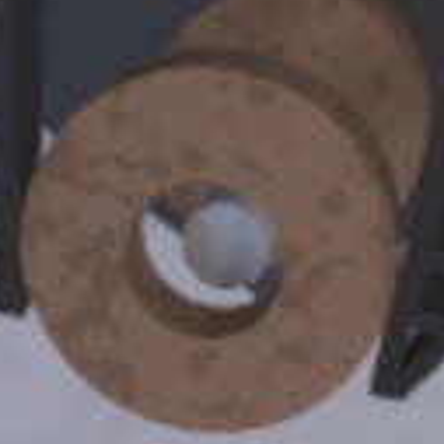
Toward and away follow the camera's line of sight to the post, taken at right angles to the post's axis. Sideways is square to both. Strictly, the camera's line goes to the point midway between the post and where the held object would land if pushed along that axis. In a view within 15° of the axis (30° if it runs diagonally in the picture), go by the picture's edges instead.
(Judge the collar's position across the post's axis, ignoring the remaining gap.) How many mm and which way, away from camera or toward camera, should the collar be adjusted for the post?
2 mm away from the camera.
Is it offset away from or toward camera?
Toward
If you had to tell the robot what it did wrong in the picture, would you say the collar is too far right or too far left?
I'd say it's too far left.
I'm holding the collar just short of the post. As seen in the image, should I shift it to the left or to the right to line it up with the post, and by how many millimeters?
To the right, 1 mm
